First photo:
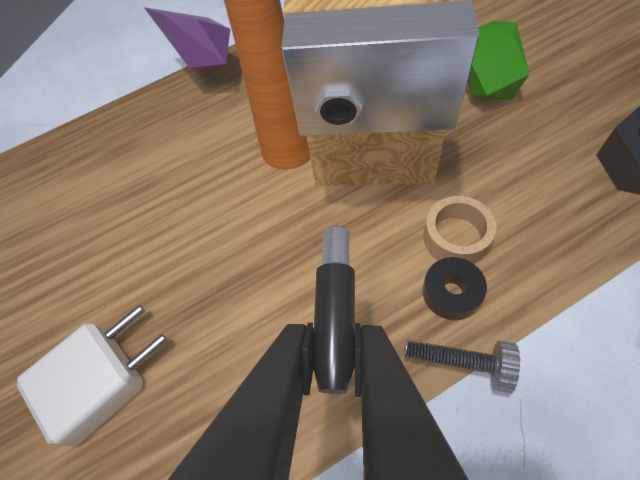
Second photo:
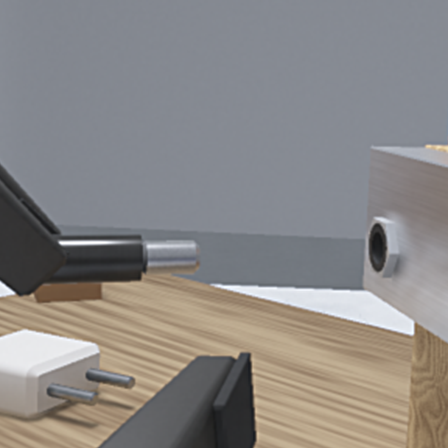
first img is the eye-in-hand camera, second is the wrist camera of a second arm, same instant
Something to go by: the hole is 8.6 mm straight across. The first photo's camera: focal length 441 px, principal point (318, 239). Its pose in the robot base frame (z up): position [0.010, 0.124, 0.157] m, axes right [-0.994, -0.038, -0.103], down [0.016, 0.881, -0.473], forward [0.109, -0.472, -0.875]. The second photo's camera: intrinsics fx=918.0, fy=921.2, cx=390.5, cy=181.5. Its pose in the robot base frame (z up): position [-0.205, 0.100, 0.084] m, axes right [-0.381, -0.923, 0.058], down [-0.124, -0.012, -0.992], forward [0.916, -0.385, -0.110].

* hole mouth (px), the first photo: (338, 111)
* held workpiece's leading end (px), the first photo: (336, 230)
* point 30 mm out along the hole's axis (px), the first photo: (336, 180)
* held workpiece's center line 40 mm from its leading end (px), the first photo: (333, 360)
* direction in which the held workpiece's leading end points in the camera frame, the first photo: [0.04, -0.88, 0.47]
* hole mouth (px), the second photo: (377, 247)
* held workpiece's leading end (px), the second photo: (198, 256)
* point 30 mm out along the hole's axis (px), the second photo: (268, 249)
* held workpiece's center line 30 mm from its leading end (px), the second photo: (70, 259)
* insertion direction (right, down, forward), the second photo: [0.92, 0.01, 0.38]
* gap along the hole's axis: 0.0479 m
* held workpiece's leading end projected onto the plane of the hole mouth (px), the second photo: (377, 253)
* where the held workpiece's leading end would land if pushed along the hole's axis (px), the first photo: (338, 115)
